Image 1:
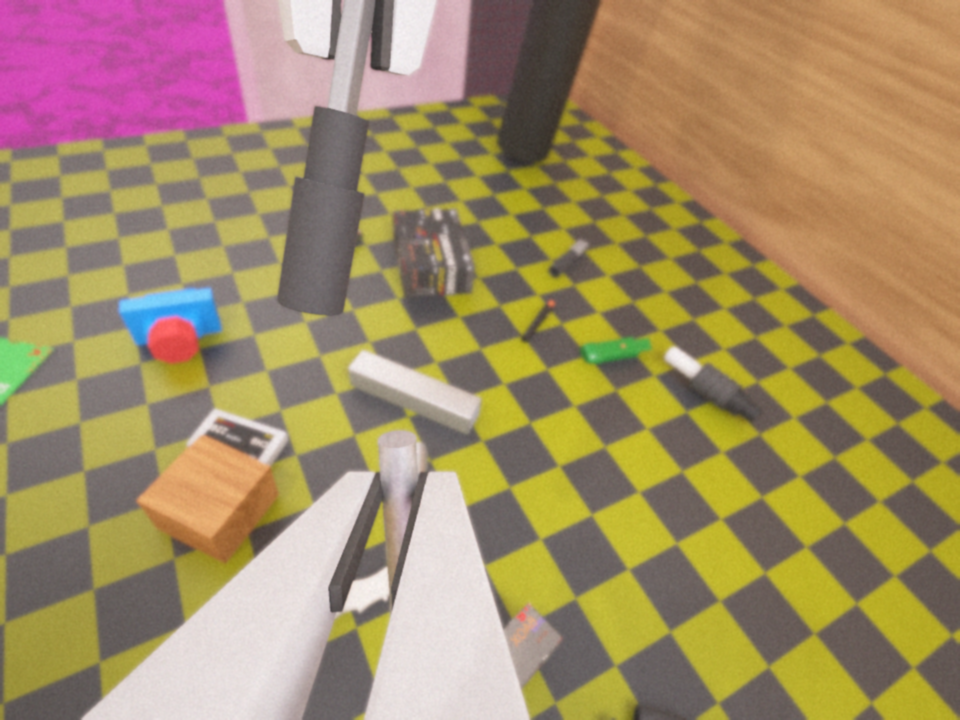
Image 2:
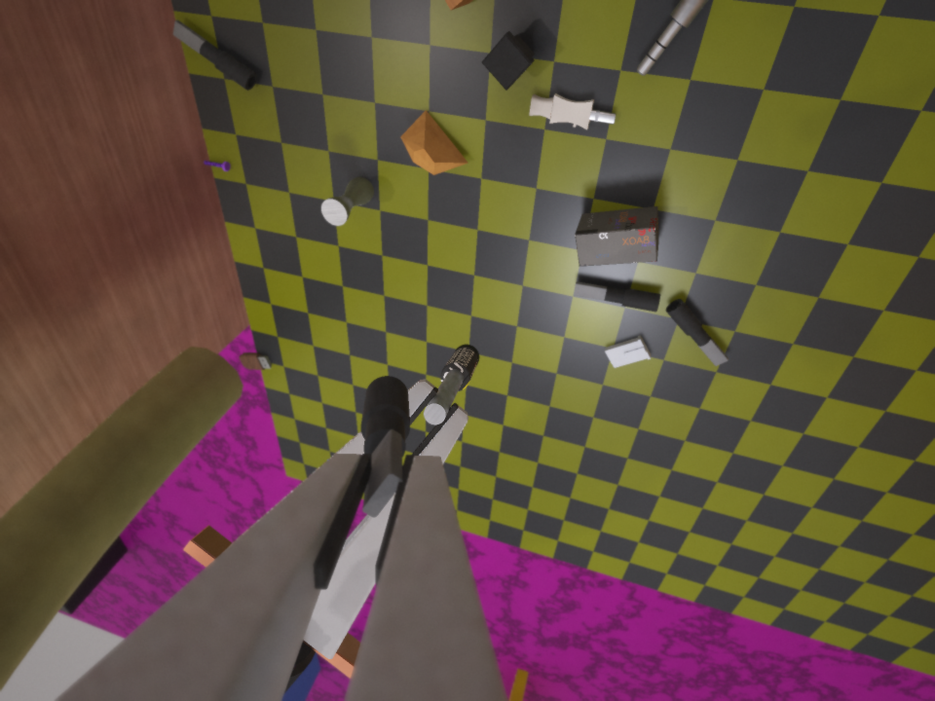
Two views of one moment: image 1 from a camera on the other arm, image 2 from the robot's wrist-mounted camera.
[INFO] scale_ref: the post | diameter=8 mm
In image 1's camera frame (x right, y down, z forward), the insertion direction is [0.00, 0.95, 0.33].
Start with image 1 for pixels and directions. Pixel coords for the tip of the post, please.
[397, 439]
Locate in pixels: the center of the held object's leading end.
[310, 306]
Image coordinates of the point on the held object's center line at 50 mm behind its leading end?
[354, 39]
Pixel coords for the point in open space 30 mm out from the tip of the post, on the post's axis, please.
[389, 299]
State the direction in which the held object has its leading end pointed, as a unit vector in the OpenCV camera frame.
[-0.24, 0.94, 0.25]
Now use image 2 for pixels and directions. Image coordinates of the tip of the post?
[434, 414]
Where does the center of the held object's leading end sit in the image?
[387, 395]
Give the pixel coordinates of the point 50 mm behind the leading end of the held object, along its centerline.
[383, 473]
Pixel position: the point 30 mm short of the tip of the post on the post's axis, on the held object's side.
[418, 443]
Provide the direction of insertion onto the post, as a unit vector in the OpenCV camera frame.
[0.10, -0.18, 0.98]
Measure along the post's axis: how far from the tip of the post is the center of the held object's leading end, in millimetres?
27.4 mm
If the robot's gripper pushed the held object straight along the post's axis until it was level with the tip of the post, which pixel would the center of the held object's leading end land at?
[406, 375]
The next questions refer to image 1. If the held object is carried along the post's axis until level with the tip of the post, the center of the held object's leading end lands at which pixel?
[323, 429]
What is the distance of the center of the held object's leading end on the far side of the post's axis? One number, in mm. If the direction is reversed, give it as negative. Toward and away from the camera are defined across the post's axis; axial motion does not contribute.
+8.6
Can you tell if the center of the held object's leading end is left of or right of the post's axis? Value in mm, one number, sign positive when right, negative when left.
-15.2
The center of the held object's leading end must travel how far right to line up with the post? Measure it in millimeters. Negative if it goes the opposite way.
+15.2
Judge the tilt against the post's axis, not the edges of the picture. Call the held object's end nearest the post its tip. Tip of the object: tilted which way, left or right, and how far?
14° to the left
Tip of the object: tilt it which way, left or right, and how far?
14° to the right
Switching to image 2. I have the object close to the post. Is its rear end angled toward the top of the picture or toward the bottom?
Bottom
